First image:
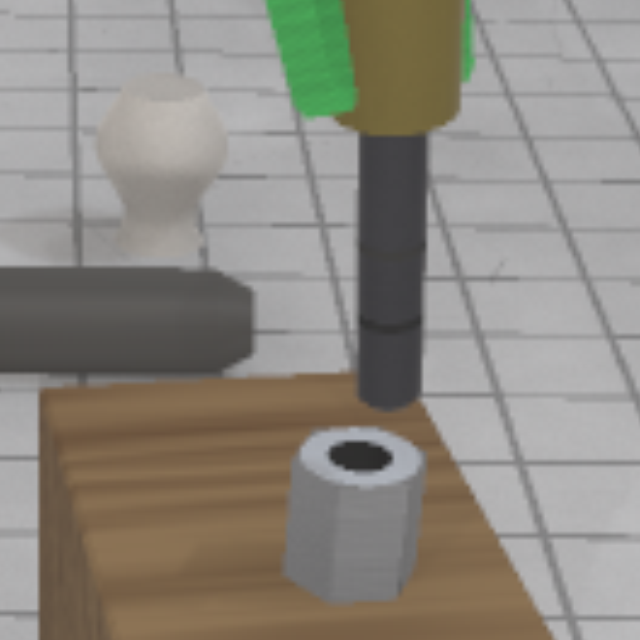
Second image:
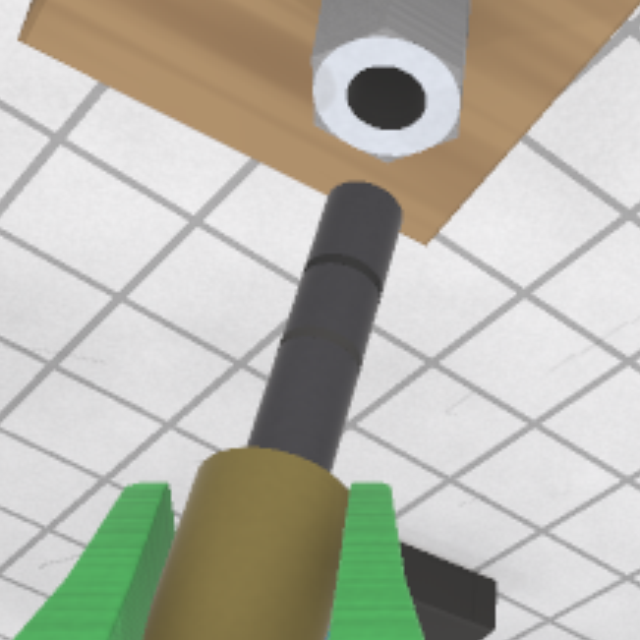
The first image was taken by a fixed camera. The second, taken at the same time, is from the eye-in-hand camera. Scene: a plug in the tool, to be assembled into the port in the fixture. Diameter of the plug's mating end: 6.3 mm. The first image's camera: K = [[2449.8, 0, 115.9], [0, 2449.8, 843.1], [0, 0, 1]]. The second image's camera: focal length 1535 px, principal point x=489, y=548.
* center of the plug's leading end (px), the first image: x=388, y=399
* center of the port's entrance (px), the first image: x=360, y=456
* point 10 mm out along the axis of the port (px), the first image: x=368, y=365
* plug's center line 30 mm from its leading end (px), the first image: x=394, y=106
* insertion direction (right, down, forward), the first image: [-0.02, 0.80, 0.61]
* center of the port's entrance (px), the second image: x=386, y=98
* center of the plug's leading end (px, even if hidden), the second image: x=367, y=202
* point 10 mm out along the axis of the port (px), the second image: x=374, y=182
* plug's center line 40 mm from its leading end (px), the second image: x=240, y=619
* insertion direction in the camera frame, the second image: [0.05, -0.83, 0.56]
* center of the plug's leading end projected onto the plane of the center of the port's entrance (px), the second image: x=376, y=134
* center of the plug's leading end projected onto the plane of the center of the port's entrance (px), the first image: x=381, y=474

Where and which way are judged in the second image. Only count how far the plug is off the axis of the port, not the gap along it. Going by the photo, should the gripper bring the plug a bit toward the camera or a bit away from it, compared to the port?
A bit toward the camera, 4.0 mm.

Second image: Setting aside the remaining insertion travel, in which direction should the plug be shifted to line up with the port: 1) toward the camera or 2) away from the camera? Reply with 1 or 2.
1

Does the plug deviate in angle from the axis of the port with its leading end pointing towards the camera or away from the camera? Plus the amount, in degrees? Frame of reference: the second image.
towards, 1°

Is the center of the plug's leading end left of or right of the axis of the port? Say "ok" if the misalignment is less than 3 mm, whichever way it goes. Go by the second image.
ok

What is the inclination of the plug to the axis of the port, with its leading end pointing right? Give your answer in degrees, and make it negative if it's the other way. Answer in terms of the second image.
6

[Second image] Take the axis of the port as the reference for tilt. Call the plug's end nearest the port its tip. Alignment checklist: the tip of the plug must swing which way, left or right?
left

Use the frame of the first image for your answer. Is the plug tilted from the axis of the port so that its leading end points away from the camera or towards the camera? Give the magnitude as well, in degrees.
away, 5°

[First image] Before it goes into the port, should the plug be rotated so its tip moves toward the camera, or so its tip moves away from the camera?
It should be rotated so its tip moves toward the camera.
